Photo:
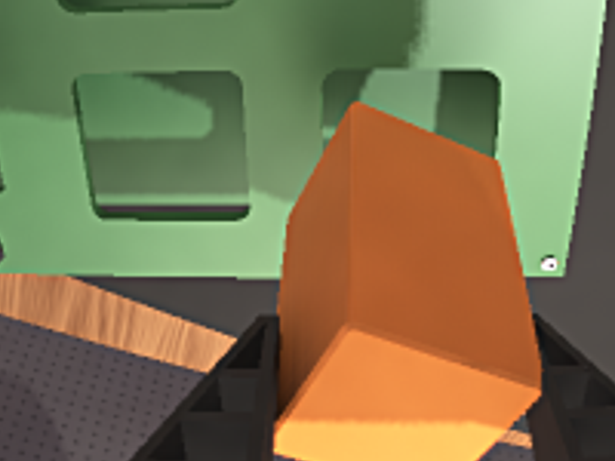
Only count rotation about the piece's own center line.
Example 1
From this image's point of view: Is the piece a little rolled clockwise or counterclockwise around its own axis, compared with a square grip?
Clockwise

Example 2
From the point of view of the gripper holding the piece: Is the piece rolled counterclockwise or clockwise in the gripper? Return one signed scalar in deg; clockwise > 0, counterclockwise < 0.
25

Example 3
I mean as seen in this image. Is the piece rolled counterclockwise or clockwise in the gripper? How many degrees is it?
Clockwise, 25 deg
